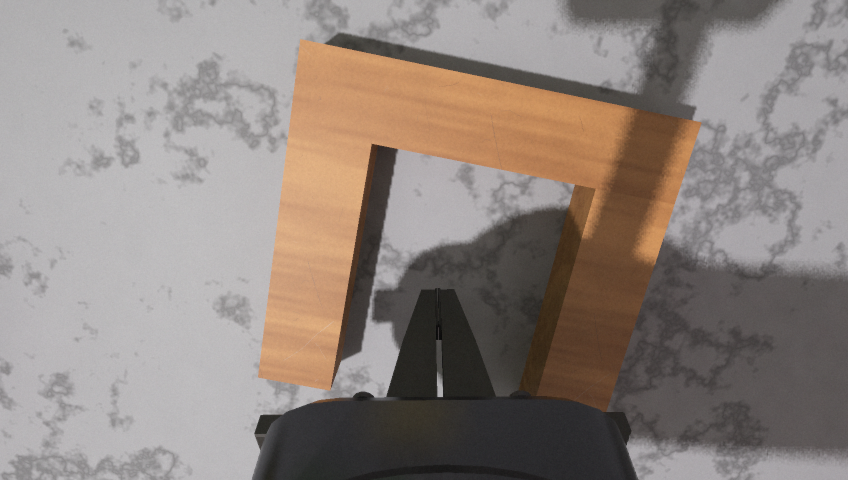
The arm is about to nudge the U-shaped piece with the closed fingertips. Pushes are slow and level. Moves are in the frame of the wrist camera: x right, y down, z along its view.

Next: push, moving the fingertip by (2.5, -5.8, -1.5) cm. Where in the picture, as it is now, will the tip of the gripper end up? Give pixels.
(523, 105)

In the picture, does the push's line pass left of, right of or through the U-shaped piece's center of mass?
Through it

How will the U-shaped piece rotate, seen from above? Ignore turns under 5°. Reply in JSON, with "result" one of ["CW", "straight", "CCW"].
{"result": "straight"}

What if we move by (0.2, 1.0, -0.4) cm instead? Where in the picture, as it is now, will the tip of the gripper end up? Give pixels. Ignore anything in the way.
(443, 327)

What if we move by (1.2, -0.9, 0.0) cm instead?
(475, 268)

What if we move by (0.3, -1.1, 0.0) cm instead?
(446, 263)

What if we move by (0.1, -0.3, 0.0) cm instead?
(439, 285)
